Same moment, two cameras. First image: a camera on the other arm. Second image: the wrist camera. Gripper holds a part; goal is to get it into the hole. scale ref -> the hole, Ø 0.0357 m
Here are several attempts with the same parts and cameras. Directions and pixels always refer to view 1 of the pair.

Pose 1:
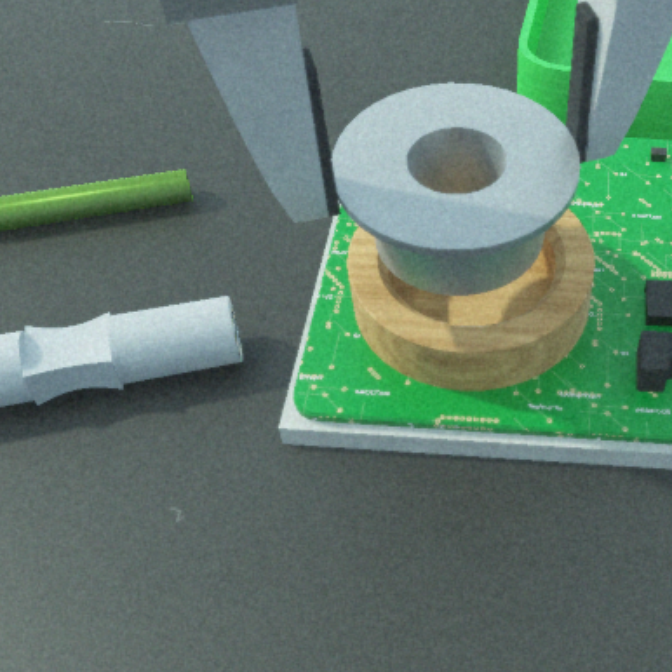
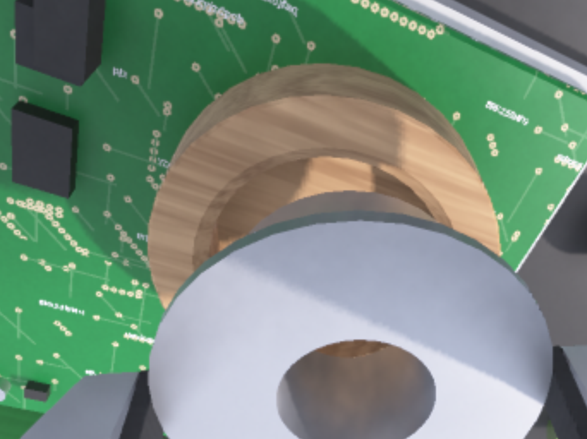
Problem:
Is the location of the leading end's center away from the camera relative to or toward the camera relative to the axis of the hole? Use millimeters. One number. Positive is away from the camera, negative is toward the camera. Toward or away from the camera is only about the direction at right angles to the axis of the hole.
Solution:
-2
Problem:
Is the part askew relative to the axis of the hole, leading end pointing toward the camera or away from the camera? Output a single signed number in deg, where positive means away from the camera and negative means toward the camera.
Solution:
0.7
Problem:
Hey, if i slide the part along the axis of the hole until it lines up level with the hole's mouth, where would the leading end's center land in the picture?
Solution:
(460, 260)
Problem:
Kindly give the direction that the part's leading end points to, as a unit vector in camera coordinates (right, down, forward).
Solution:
[-0.04, 0.59, 0.81]

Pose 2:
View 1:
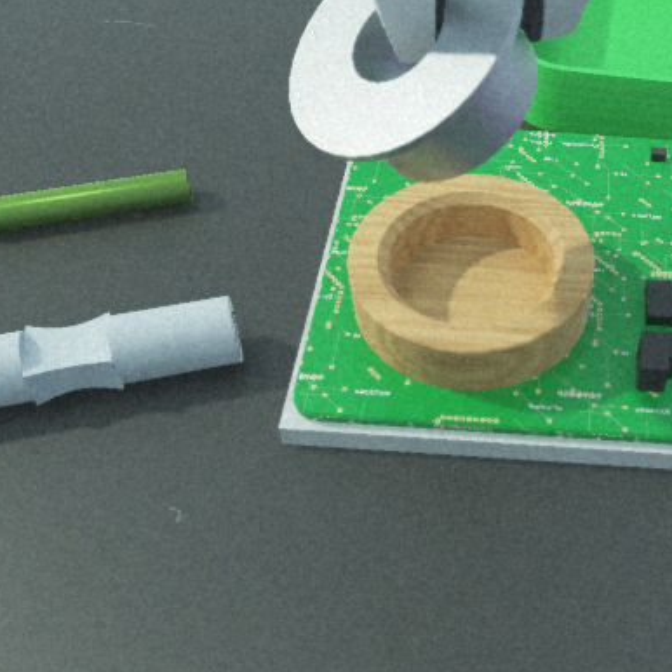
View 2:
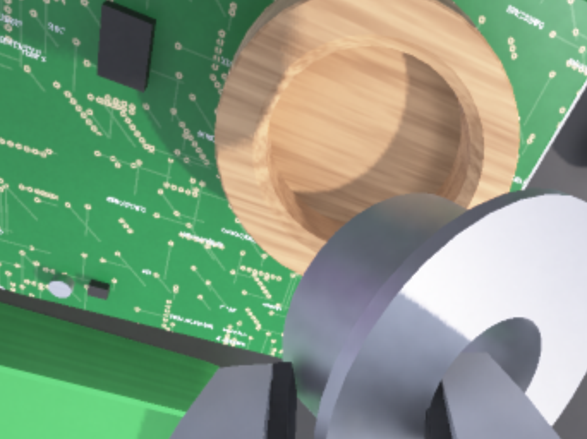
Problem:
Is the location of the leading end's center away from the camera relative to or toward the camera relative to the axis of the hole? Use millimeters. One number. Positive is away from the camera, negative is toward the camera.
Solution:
6
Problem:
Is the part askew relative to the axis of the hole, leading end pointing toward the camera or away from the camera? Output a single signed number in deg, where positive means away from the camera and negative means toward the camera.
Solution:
13.0
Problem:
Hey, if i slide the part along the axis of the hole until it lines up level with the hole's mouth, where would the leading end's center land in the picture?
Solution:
(460, 235)
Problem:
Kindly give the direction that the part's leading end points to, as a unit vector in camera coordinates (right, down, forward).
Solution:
[0.45, 0.33, 0.83]

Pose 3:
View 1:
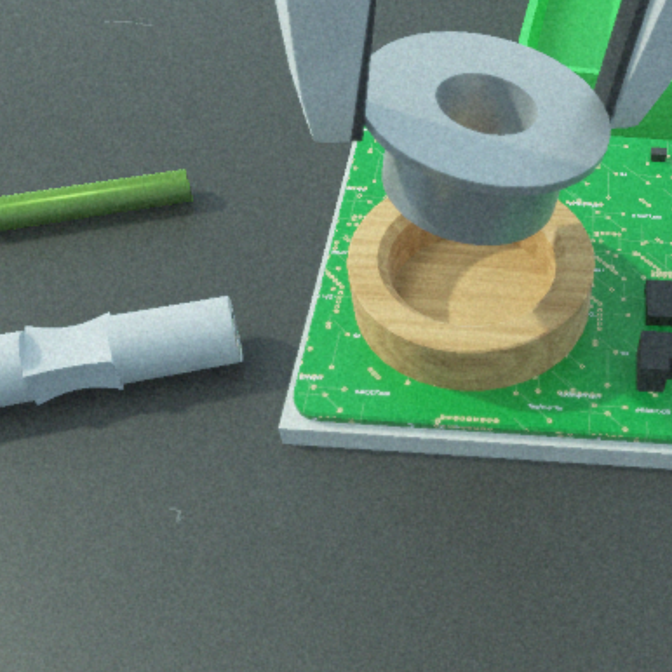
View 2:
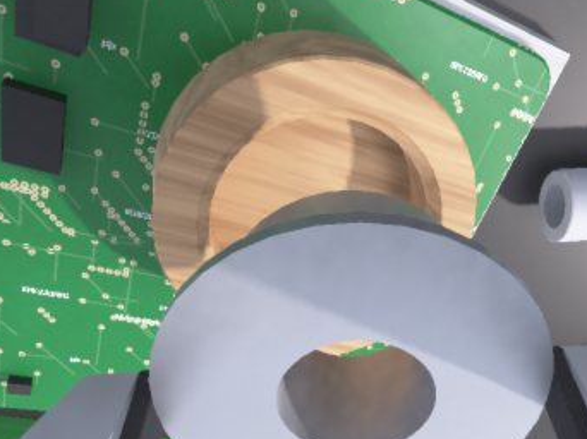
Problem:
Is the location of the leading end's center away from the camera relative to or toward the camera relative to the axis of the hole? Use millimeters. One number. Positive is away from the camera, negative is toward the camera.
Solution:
0
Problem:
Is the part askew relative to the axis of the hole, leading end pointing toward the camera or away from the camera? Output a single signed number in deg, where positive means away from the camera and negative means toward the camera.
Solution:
-2.9
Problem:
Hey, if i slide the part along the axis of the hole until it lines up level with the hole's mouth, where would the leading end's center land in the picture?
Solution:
(471, 253)
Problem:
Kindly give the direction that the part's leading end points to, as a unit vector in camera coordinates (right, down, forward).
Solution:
[-0.22, 0.63, 0.75]
